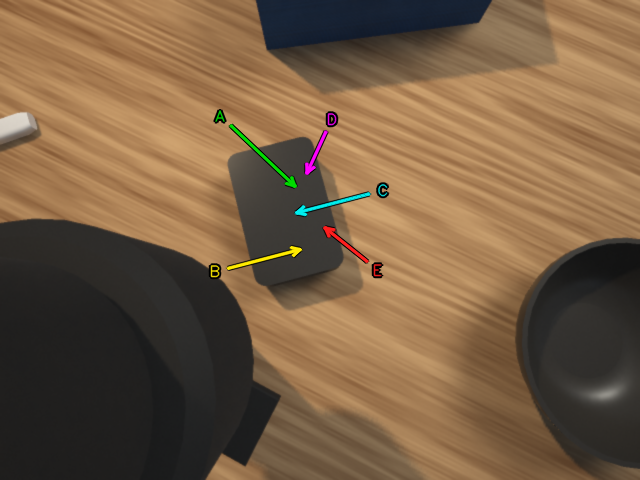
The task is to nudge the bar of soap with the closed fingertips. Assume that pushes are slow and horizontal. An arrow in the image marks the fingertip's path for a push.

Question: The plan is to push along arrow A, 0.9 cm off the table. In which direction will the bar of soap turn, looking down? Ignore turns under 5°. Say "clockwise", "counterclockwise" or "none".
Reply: clockwise

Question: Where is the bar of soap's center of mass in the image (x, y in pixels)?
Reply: [286, 213]
